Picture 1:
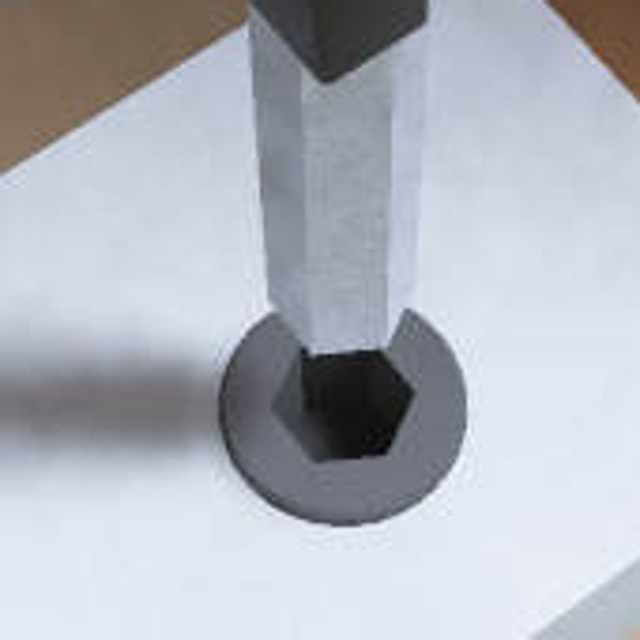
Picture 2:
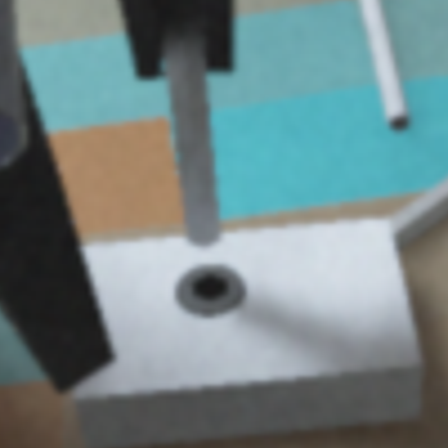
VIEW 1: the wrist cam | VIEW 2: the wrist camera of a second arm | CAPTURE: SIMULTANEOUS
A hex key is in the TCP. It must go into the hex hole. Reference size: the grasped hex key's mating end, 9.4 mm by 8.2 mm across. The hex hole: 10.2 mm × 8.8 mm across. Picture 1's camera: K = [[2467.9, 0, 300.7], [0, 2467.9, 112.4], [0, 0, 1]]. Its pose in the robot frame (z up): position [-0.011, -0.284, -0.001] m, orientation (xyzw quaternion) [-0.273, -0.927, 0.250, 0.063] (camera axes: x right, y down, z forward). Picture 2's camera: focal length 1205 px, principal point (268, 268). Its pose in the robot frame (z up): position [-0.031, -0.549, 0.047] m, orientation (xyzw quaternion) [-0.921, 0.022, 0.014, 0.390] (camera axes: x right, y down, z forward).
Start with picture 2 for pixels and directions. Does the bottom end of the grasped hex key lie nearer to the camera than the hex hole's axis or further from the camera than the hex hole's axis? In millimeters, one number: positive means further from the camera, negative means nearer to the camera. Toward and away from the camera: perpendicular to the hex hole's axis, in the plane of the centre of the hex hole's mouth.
0.0
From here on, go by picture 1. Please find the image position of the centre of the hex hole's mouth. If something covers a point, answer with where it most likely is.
(343, 400)
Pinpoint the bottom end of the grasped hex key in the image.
(341, 296)
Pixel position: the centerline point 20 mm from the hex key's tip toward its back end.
(340, 143)
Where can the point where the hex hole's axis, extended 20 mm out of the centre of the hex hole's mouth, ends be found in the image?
(341, 273)
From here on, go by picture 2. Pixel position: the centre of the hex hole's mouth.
(209, 287)
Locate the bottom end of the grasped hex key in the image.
(204, 236)
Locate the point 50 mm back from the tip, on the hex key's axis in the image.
(184, 57)
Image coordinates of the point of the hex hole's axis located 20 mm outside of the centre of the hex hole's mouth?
(203, 226)
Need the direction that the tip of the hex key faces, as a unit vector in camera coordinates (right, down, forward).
[0.04, 0.72, 0.70]
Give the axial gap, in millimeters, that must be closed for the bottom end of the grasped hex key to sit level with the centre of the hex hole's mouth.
16.6 mm
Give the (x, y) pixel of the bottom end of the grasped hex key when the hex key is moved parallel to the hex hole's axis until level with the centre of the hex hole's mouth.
(209, 287)
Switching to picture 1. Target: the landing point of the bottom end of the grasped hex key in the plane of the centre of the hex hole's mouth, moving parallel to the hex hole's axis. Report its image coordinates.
(343, 400)
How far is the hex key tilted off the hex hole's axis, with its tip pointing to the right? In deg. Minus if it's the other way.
0
